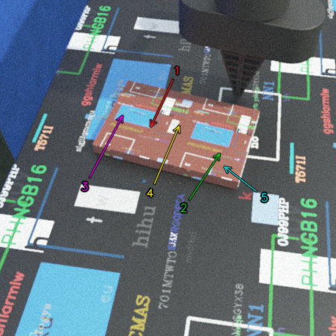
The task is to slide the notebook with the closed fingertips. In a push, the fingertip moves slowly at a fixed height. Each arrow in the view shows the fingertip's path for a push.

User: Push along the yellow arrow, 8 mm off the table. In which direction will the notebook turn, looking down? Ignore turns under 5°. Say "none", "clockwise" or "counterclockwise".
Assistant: none
